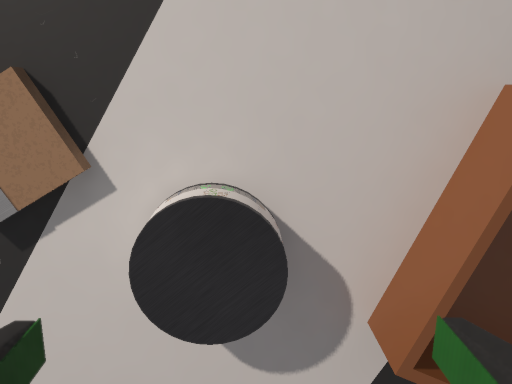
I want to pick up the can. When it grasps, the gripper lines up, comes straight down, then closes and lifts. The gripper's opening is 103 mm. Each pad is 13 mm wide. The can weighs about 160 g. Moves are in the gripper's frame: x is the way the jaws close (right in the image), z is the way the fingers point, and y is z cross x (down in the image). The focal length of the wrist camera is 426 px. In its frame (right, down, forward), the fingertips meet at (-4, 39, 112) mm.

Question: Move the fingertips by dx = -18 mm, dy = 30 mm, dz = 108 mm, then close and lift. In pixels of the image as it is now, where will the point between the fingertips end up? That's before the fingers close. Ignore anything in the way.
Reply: (208, 271)

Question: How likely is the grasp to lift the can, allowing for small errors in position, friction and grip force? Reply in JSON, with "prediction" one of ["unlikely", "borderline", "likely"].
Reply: {"prediction": "unlikely"}

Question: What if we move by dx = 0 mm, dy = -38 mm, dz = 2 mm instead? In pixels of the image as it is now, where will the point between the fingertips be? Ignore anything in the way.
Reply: (242, 195)

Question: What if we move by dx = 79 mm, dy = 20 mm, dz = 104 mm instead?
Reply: (395, 256)

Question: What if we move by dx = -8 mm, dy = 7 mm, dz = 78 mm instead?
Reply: (224, 253)
